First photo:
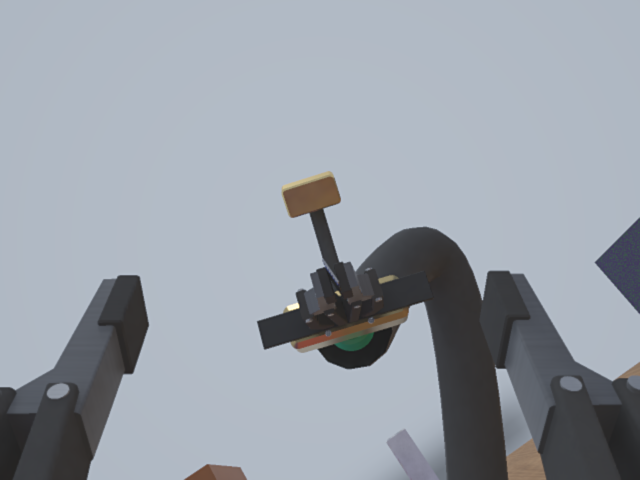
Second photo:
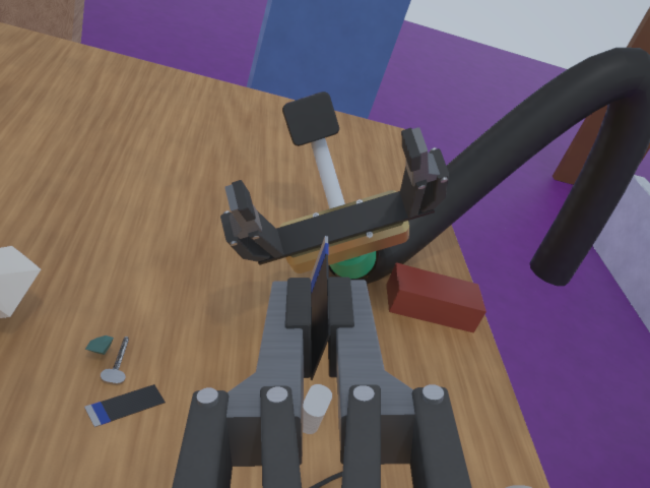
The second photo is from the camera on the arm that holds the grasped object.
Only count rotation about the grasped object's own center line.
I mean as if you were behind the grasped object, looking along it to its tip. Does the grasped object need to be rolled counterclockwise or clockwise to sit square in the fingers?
Counterclockwise
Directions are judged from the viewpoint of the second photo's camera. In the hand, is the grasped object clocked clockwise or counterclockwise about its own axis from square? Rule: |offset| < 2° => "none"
Clockwise
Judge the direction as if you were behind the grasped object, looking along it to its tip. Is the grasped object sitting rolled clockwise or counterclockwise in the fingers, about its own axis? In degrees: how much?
Clockwise, 17°
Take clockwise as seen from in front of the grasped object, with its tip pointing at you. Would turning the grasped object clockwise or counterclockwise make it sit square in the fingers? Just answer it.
Clockwise
